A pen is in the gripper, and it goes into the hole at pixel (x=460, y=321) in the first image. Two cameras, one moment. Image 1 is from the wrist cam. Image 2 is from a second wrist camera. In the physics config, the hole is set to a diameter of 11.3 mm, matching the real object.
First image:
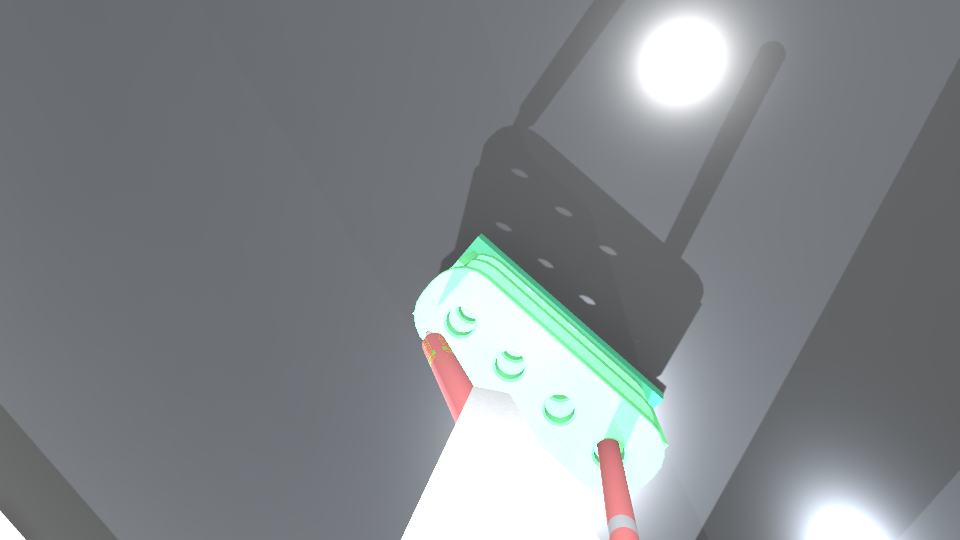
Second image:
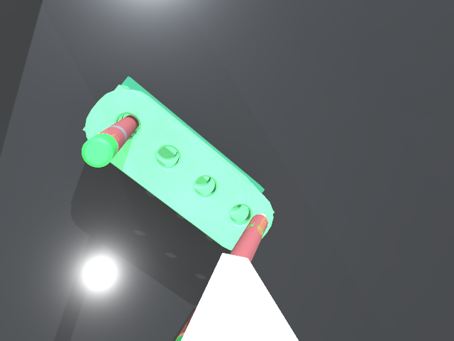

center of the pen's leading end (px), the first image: (427, 331)
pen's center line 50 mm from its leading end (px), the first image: (453, 381)
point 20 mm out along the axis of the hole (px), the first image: (449, 335)
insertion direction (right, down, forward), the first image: [0.16, -0.14, 0.98]
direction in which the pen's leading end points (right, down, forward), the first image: [-0.24, -0.17, 0.96]
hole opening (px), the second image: (240, 215)
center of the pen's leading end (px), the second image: (264, 213)
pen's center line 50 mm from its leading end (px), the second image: (245, 248)
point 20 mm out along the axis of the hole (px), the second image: (248, 228)
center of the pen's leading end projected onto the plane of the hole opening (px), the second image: (261, 210)
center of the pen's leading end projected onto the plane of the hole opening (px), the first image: (431, 327)
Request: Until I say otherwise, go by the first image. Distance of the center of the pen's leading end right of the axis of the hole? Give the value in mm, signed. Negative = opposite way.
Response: -11.1
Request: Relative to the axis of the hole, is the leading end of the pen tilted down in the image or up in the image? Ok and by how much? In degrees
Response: up, 2°
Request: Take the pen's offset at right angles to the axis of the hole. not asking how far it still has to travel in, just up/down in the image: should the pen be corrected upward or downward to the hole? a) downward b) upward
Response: b
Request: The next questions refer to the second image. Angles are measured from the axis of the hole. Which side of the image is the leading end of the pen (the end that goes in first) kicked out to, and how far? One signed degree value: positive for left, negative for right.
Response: -23°
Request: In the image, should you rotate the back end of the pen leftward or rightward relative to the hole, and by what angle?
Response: Rightward, 23°
